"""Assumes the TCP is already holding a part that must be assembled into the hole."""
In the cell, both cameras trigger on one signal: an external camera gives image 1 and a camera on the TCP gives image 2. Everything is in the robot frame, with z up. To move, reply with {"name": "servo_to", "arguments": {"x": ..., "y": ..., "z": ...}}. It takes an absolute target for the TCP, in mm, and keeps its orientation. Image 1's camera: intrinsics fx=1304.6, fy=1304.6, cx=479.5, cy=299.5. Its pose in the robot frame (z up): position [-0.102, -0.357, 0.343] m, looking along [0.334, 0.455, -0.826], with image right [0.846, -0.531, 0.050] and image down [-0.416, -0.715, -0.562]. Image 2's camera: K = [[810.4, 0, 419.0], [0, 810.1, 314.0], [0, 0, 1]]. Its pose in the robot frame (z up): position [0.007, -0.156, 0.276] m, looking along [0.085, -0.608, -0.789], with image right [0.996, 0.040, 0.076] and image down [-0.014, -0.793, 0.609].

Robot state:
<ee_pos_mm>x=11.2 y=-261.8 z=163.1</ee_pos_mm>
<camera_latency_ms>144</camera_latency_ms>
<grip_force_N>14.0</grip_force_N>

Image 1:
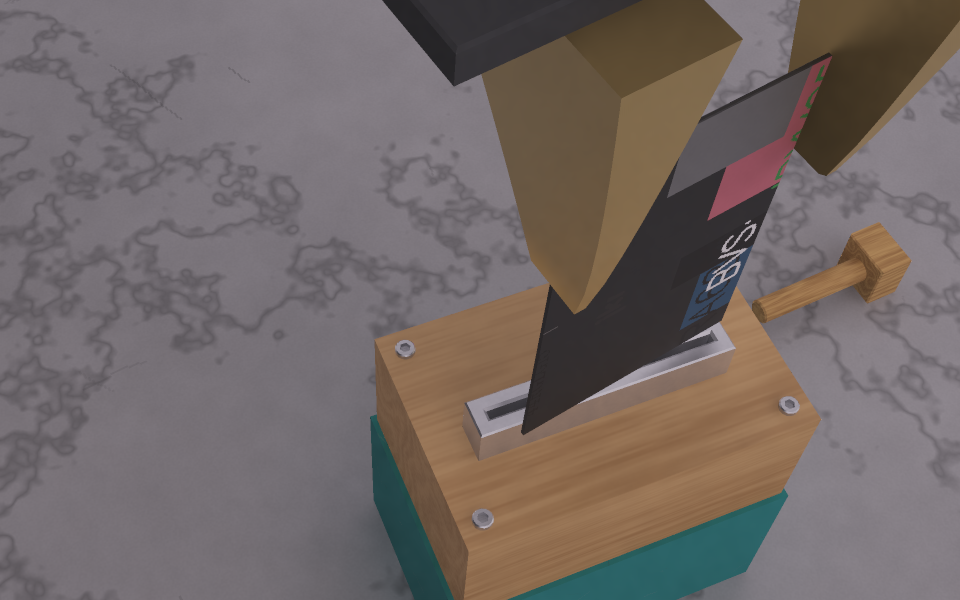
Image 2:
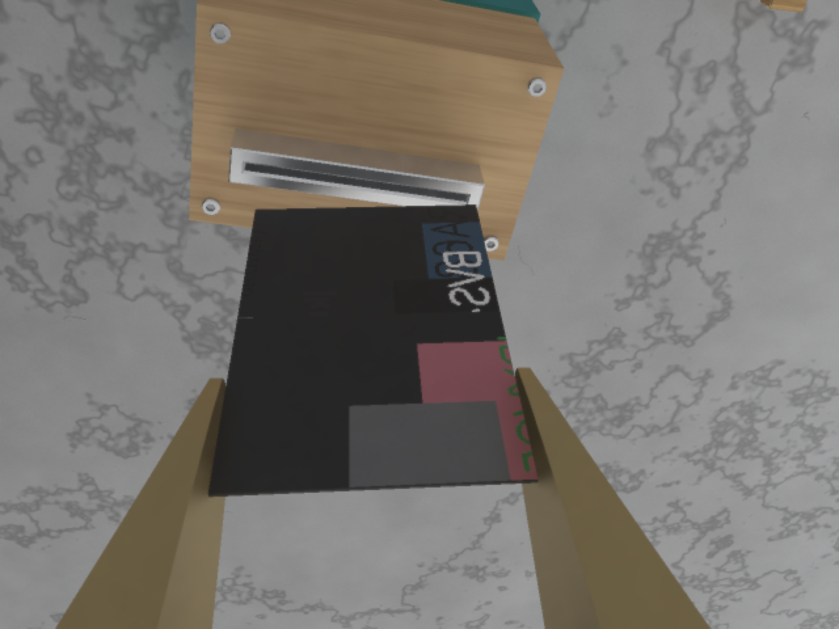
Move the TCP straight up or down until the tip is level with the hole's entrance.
{"name": "servo_to", "arguments": {"x": 11.2, "y": -261.8, "z": 158.9}}
